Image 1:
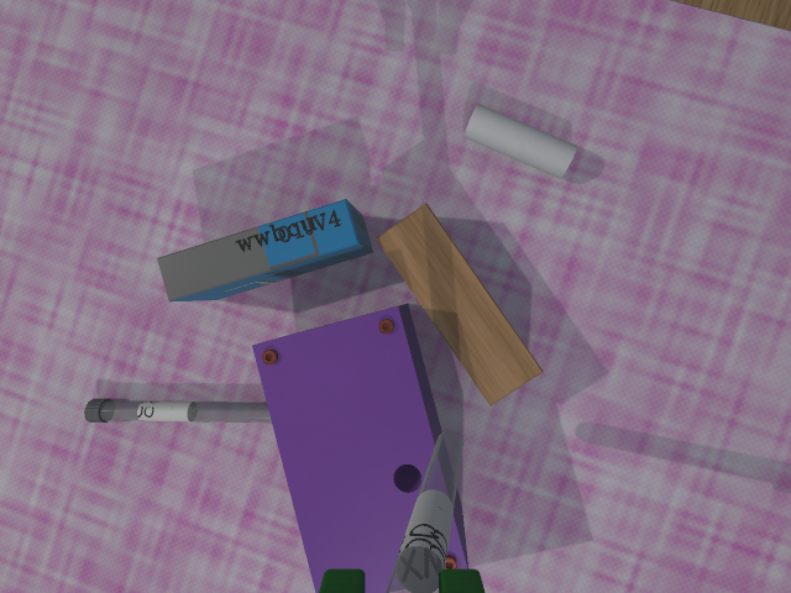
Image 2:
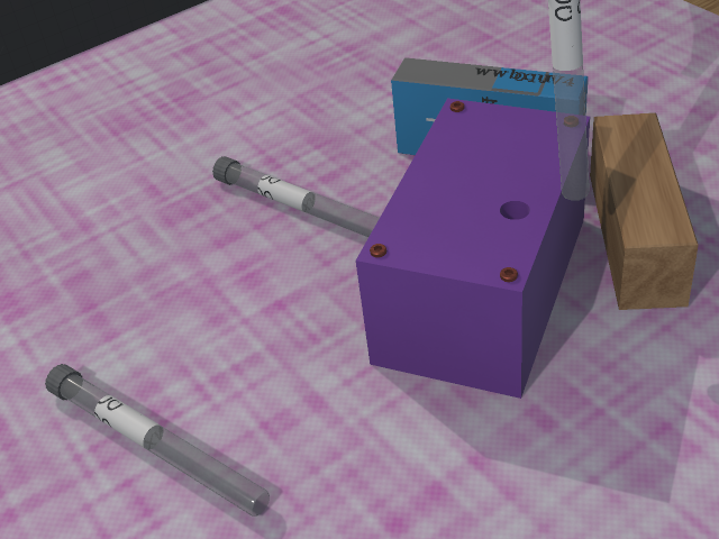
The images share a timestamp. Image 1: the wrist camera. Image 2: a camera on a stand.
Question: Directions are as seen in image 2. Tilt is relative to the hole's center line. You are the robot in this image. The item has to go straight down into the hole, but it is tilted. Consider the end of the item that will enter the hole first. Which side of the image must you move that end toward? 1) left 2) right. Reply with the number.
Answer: 1
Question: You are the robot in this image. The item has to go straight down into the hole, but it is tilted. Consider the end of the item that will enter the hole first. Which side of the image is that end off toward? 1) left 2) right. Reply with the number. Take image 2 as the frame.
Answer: 2
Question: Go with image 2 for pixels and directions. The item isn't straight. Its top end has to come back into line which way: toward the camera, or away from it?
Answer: toward
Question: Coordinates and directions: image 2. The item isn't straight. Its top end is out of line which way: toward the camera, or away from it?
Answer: away
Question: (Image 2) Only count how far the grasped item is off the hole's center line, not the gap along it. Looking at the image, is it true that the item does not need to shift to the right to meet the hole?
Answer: Yes
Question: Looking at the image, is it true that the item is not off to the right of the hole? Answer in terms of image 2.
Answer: No
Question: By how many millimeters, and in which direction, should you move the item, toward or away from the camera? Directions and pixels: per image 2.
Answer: 5.3 mm toward the camera
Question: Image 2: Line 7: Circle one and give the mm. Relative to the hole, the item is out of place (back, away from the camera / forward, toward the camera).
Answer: Back, away from the camera, 5.3 mm
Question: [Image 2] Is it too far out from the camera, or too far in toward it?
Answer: Too far out from the camera, 5.3 mm.
